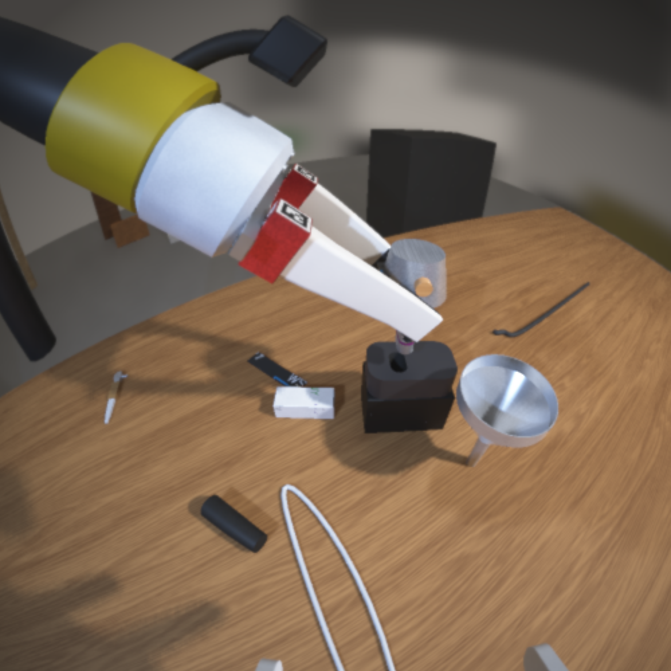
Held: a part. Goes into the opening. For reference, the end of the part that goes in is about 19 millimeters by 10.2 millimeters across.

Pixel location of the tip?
(403, 345)
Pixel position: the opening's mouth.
(397, 362)
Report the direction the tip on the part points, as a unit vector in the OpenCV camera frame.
[-0.03, 0.68, 0.73]
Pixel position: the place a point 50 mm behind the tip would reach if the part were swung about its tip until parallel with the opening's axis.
(413, 280)
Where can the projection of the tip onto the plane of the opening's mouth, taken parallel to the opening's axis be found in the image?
(400, 362)
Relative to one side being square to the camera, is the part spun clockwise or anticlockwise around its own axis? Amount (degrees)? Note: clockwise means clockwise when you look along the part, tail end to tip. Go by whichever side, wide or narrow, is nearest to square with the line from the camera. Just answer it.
anticlockwise, 16°
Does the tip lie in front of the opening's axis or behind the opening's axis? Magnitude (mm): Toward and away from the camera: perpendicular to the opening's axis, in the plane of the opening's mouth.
behind, 0.4 mm
